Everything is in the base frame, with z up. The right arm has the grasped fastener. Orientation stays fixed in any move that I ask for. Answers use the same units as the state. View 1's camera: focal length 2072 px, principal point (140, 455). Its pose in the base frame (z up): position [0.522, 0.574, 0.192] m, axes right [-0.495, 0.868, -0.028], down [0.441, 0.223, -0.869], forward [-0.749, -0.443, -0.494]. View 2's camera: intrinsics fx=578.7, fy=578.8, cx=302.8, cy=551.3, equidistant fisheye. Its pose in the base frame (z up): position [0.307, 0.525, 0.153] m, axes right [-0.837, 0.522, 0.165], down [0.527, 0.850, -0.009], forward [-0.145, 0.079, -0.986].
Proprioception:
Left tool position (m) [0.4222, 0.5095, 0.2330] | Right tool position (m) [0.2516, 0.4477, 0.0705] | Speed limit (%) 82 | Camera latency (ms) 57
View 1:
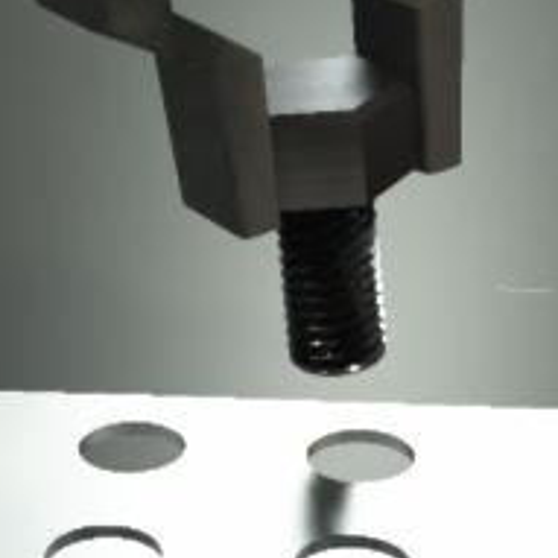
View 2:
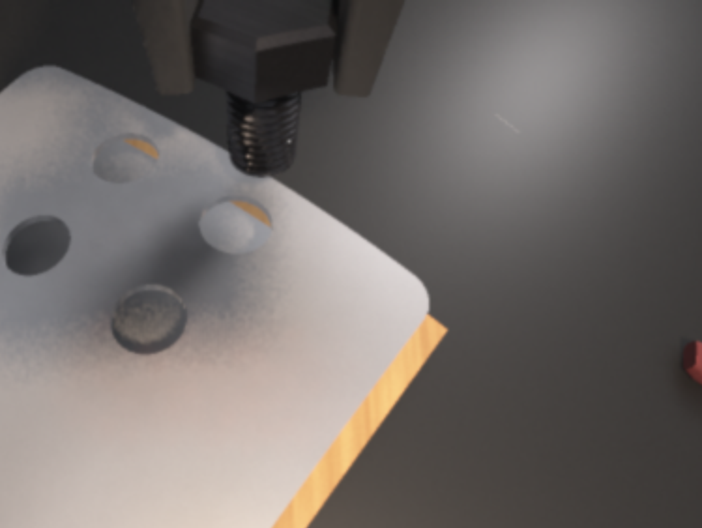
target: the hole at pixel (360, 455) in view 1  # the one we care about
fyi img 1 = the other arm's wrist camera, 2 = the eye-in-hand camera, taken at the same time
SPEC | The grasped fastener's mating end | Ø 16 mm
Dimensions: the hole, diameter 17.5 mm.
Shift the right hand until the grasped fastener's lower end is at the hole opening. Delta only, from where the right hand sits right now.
[0.0116, 0.0096, -0.0102]
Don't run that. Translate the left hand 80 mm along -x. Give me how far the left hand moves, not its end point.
[-0.0800, 0.0000, 0.0000]
